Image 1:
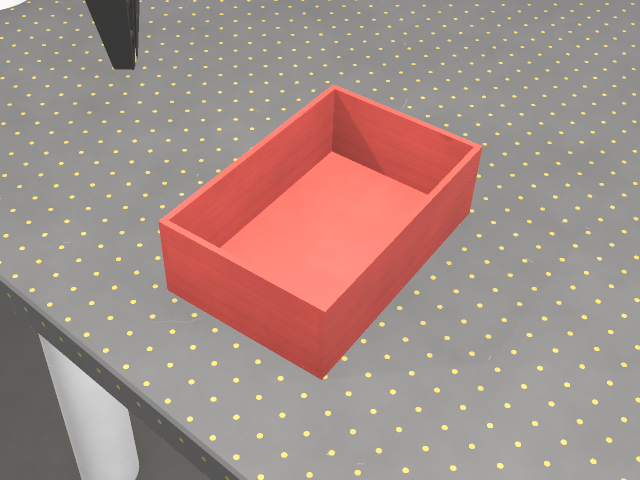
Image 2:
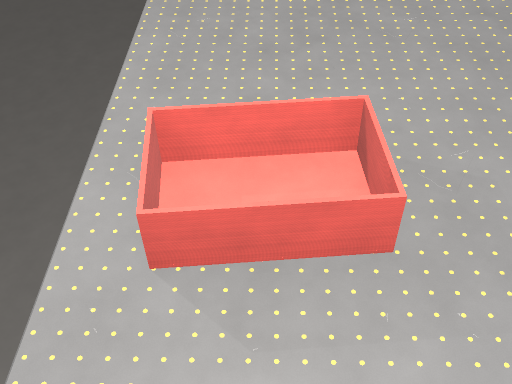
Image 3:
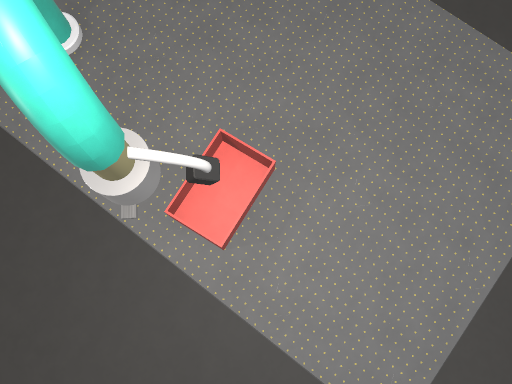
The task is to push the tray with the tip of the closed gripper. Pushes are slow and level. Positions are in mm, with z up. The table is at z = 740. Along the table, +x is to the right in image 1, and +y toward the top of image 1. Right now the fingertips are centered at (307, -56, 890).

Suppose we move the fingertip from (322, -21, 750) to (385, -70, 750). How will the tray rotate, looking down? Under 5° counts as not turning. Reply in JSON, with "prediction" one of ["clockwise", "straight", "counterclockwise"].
{"prediction": "counterclockwise"}
